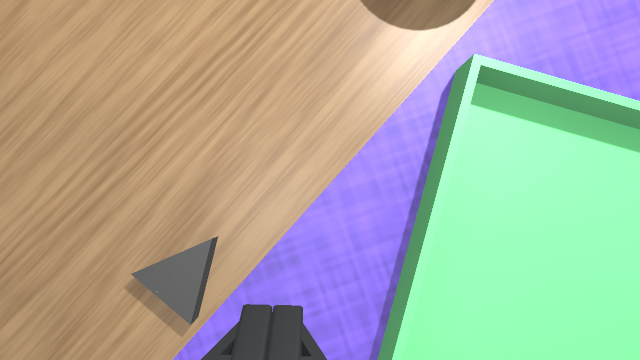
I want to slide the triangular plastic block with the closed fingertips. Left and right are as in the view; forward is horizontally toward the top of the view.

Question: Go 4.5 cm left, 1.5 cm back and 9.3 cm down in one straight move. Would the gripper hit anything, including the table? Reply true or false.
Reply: false
